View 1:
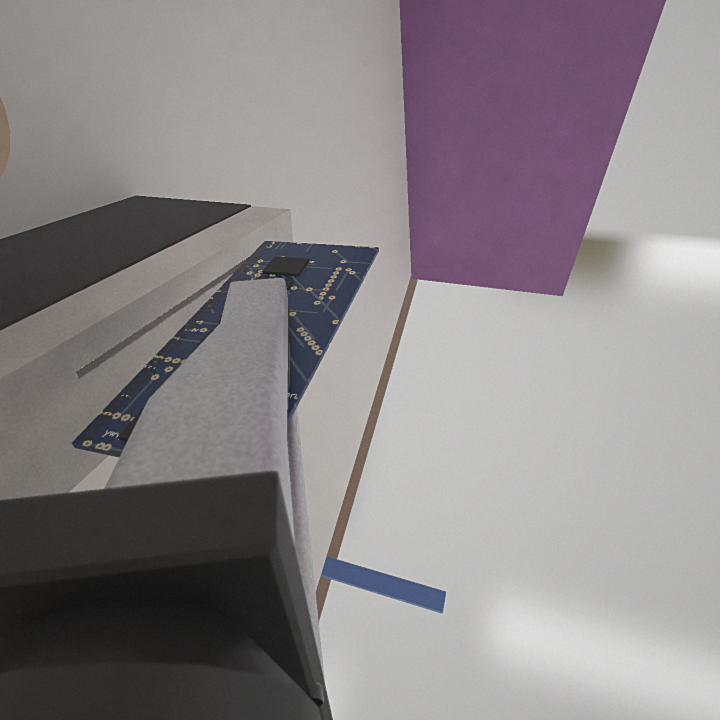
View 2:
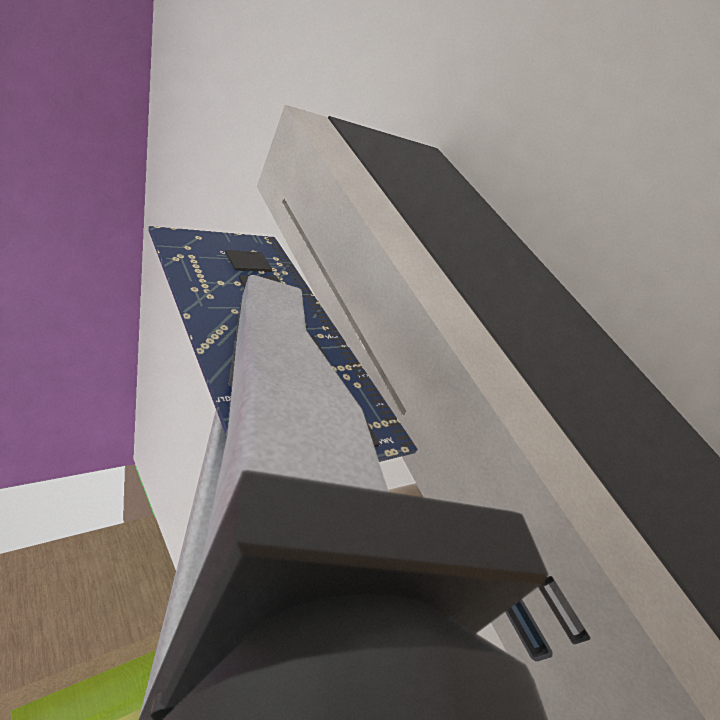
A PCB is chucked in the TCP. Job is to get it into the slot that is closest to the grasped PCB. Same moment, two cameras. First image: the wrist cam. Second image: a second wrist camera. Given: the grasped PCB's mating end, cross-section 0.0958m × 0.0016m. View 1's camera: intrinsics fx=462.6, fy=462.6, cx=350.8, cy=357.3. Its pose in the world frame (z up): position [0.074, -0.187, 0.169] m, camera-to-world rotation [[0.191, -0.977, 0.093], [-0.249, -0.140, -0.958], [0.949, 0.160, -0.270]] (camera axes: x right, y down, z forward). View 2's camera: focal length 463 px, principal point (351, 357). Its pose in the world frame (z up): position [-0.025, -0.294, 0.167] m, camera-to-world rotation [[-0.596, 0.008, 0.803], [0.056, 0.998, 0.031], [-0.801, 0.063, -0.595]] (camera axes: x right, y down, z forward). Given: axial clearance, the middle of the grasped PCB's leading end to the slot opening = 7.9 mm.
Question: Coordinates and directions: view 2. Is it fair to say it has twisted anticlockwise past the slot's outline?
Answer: Yes
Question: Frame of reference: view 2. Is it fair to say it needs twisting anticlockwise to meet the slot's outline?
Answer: No
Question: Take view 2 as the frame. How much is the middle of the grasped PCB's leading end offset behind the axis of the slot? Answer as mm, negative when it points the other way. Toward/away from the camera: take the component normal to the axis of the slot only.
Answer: -10
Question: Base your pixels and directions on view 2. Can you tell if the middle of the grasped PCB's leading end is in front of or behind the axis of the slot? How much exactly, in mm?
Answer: in front, 10 mm
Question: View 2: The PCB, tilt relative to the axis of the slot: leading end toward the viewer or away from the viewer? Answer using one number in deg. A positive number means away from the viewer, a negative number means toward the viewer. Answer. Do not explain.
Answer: -2
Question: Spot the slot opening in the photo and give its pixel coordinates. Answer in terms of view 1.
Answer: (199, 293)
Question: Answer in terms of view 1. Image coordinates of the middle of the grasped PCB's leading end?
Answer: (194, 317)
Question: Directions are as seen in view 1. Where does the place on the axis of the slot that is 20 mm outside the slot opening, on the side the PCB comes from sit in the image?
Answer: (256, 301)
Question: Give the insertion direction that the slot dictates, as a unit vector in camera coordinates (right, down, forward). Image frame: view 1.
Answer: [-0.95, -0.16, 0.27]
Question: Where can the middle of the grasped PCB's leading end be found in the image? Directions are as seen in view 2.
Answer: (331, 323)
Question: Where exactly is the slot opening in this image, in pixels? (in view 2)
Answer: (334, 290)
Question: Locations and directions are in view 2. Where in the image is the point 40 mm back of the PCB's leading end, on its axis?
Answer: (195, 327)
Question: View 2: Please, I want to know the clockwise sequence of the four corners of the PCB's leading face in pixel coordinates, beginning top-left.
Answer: (277, 240), (413, 440), (410, 445), (276, 244)
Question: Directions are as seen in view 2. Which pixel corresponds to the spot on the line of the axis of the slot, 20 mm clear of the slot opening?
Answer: (278, 288)
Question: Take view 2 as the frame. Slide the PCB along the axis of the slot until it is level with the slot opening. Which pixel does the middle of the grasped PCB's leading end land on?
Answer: (352, 323)
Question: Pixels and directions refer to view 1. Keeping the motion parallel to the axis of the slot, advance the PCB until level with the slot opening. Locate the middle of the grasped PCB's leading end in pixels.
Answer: (170, 313)
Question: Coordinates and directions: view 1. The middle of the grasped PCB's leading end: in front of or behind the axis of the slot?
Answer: in front
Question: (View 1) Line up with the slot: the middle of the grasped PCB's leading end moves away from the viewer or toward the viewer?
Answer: away
